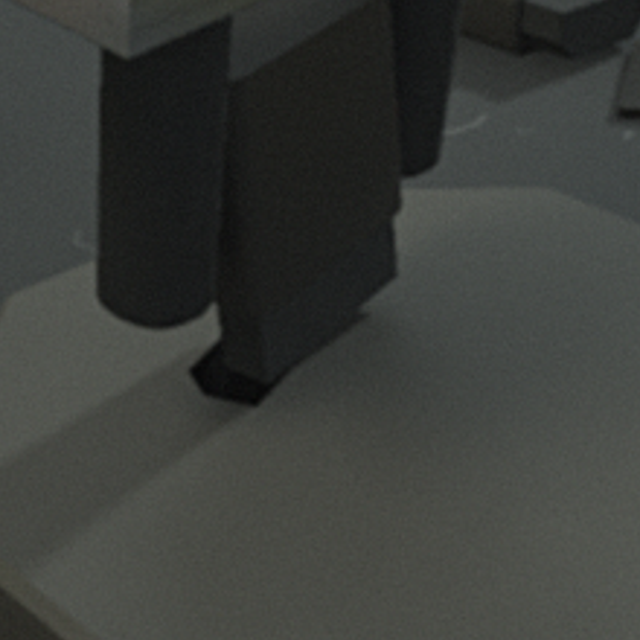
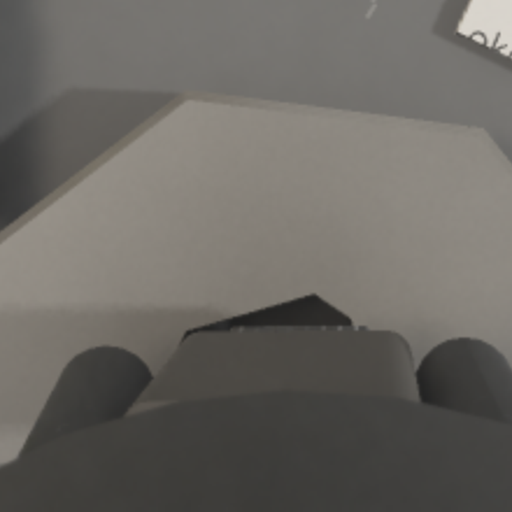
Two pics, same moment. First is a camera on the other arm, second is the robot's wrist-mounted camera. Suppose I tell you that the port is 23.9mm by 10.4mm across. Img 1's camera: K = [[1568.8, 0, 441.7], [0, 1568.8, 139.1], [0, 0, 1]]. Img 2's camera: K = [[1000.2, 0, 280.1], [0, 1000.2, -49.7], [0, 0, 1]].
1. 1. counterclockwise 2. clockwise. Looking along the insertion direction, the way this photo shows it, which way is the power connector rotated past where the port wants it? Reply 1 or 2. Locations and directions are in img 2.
2
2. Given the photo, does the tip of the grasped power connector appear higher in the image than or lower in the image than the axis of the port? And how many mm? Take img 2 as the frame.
1.3 mm lower
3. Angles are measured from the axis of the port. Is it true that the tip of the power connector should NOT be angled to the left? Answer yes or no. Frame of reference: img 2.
no
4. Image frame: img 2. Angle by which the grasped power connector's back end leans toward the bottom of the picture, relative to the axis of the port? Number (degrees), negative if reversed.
2
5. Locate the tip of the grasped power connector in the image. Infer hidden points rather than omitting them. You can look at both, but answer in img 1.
(301, 315)
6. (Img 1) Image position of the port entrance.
(265, 342)
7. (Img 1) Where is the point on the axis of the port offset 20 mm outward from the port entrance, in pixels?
(256, 180)
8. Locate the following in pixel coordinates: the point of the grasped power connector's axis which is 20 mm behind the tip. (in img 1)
(285, 164)
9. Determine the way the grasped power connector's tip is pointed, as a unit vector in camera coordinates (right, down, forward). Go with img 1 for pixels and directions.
[0.04, 0.86, 0.51]
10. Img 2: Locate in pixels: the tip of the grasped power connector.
(300, 367)
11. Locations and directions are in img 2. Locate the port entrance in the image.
(261, 354)
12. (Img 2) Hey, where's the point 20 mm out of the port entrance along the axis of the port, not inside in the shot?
(262, 394)
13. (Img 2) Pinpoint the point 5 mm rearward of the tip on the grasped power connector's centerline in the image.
(298, 378)
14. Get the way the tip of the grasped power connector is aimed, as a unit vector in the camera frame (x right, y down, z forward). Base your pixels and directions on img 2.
[0.09, 0.15, 0.98]
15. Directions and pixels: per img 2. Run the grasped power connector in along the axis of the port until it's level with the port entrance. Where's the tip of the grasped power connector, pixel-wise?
(300, 365)
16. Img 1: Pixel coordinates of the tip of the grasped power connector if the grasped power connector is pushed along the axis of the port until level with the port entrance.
(302, 327)
